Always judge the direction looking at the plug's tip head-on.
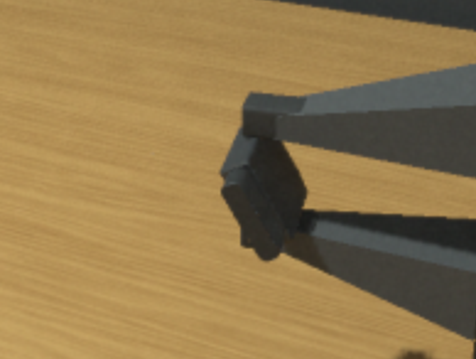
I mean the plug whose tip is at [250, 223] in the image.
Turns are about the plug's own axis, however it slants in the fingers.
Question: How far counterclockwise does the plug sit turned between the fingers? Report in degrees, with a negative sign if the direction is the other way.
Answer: +30
